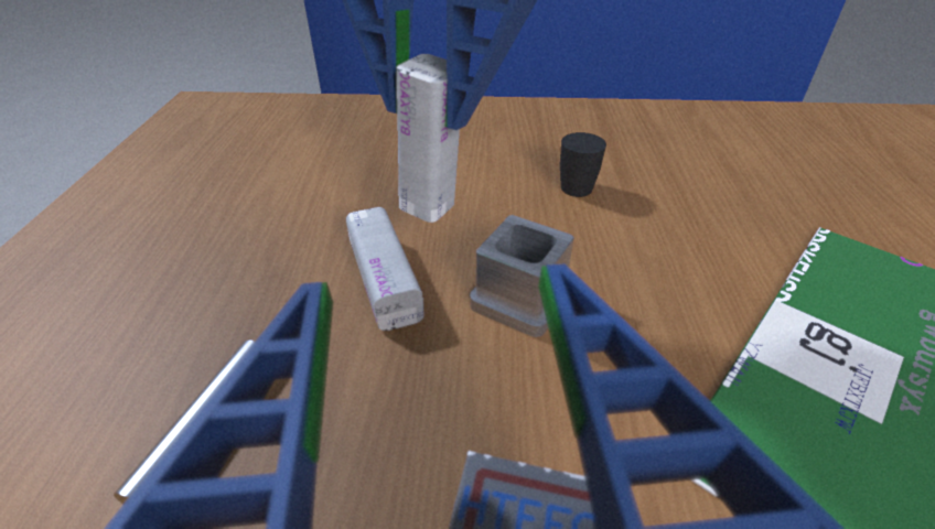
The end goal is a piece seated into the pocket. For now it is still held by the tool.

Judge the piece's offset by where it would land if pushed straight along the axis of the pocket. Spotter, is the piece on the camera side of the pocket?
No
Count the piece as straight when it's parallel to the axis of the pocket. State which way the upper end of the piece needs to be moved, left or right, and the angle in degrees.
Left, 4 degrees
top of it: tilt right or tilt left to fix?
left
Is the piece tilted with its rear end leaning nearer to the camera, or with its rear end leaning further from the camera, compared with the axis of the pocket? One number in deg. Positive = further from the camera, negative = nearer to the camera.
-3
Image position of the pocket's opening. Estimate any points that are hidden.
(525, 243)
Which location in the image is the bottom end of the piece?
(426, 205)
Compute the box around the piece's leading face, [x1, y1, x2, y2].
[395, 187, 457, 225]
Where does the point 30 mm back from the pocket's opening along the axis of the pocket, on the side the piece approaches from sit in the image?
(532, 168)
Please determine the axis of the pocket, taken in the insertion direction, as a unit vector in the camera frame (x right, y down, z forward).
[0.00, 0.76, 0.65]
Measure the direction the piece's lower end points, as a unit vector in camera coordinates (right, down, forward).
[-0.08, 0.72, 0.69]
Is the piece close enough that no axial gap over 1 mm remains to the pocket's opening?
Yes
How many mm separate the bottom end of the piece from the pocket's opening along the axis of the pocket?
1 mm
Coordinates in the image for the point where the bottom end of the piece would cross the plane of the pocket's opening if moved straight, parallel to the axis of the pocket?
(427, 207)
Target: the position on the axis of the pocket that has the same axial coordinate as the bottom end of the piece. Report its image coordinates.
(526, 241)
